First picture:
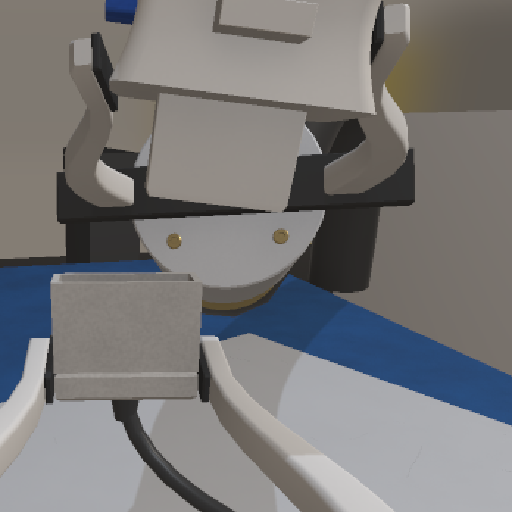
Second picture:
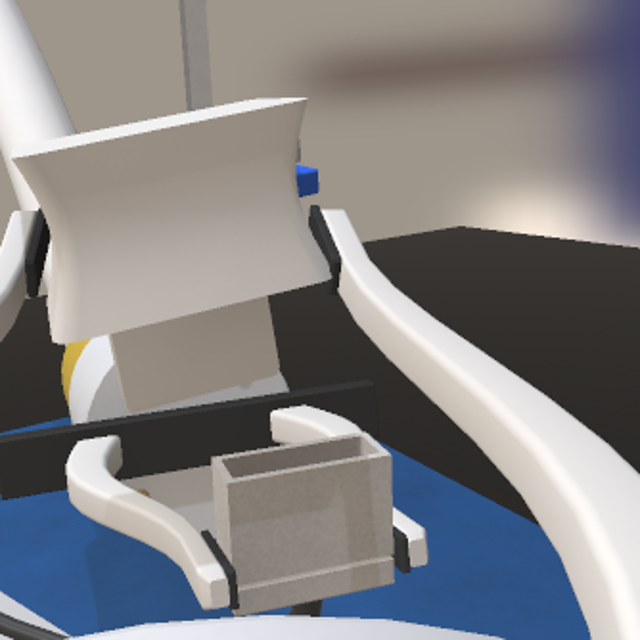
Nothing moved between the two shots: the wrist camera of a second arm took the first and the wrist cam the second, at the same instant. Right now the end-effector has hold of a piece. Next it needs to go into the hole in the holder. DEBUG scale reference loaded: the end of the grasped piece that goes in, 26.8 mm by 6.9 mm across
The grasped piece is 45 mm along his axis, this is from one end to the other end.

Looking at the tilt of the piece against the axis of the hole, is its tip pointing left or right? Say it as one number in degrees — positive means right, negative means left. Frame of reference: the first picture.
-7
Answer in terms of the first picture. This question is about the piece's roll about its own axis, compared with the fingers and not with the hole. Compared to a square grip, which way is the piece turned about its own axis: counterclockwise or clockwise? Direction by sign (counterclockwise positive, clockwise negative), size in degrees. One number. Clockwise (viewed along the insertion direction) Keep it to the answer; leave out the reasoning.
10
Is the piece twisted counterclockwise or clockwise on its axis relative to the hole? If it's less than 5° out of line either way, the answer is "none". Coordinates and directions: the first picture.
none
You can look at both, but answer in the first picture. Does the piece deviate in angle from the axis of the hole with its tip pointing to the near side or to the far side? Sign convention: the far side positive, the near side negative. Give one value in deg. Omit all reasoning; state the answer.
-1
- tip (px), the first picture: (213, 203)
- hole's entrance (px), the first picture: (125, 277)
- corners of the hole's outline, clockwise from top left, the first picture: (60, 274), (189, 273), (194, 280), (57, 281)
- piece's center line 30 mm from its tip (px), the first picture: (242, 29)
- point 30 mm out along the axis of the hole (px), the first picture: (126, 118)
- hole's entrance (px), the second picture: (300, 456)
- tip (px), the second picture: (200, 387)
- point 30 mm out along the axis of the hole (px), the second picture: (293, 290)
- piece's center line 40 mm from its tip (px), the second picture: (156, 157)
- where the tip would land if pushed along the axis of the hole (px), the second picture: (206, 468)
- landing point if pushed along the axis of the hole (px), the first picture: (209, 278)
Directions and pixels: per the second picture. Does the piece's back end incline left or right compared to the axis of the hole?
left
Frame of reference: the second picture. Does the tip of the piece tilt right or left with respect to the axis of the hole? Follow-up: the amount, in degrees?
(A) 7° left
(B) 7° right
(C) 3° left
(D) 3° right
B
